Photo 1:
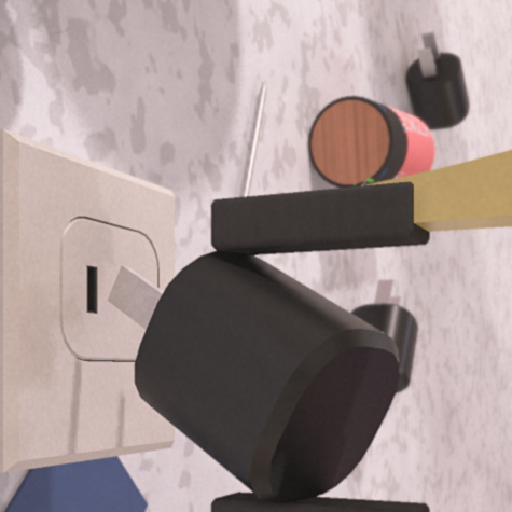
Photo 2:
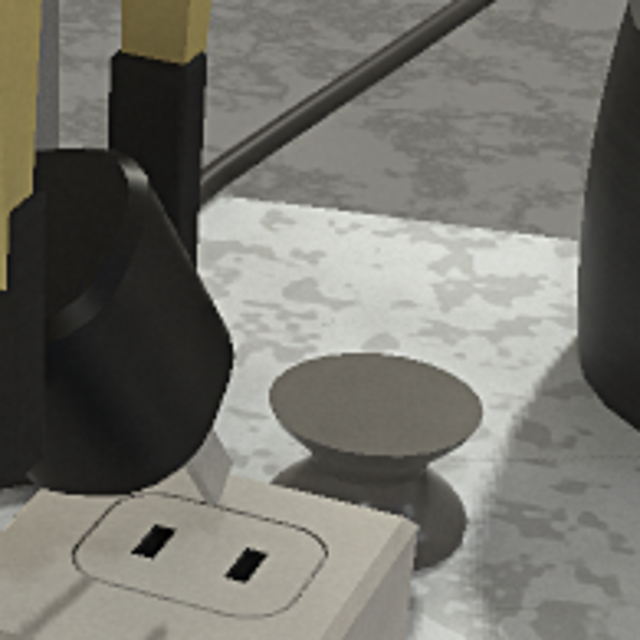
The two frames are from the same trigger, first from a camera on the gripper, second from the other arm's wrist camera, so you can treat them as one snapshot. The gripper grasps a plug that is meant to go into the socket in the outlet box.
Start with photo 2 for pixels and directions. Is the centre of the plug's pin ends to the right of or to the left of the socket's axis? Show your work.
Leading end at (176, 483), socket at (200, 553)
Gap along the axis ≈ 8.9 mm
Pushed straight in, it lands at (172, 545)
Its miss has a component of 27.5 px to the left
Scale that way ≈ 7.83 px/mm
Offset = 27.5 / 7.83 = 3.5 mm
Final answer: left
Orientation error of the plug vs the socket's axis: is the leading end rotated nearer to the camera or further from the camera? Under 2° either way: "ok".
further
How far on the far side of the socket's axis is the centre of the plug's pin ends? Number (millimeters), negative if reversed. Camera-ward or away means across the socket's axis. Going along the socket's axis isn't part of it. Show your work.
Photo 2: leading end at (176, 483), socket at (200, 553)
Photo 1: leading end at (145, 288), socket at (114, 292)
Let g be the gap along the axis, d the offset away from photo 2's camera, and s the offset to the right in photo 2
s ≈ -3.5 mm
In photo 2 it looks 8.4 mm out along the axis: 0.86 g + 0.52 d = 8.4
In photo 1 it looks -0.6 mm across the axis (down is positive): -0.97 d - 0.25 s = -0.6
Solving: g = 8.8 mm, d = 1.5 mm
Final answer: 1.5
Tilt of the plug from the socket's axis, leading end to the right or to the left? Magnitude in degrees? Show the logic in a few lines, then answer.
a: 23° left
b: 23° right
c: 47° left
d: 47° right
Leading end at (176, 483)
30 mm back along its center line: (79, 326)
If it were straight, that would be at (187, 253)
The difference has a component of 102.2 px to the left
At about 8.66 px/mm, that's 102.2 / 8.66 = 11.8 mm
Its back end leans asin(11.8 / 30) = 23° that way, so its leading end points to the right
Final answer: b
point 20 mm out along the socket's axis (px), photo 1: (215, 288)
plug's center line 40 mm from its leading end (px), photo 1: (312, 407)
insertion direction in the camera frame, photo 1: [-0.91, 0.00, 0.41]
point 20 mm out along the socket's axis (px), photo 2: (208, 409)
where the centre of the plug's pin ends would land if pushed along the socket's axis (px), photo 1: (101, 290)
